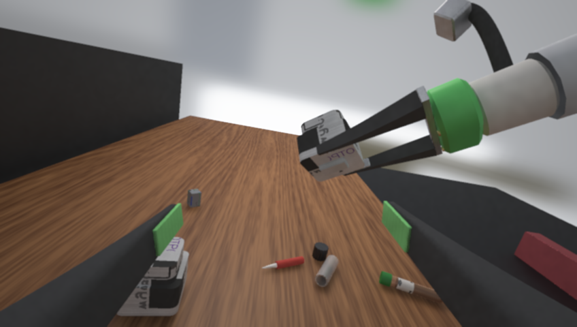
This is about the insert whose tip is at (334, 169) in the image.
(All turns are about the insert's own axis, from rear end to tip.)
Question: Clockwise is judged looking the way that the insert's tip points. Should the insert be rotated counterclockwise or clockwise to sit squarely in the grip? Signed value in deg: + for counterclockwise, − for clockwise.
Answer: -5

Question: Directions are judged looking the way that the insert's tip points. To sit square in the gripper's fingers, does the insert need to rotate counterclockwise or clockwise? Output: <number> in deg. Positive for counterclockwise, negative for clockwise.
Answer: -5

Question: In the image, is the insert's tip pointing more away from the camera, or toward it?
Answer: toward
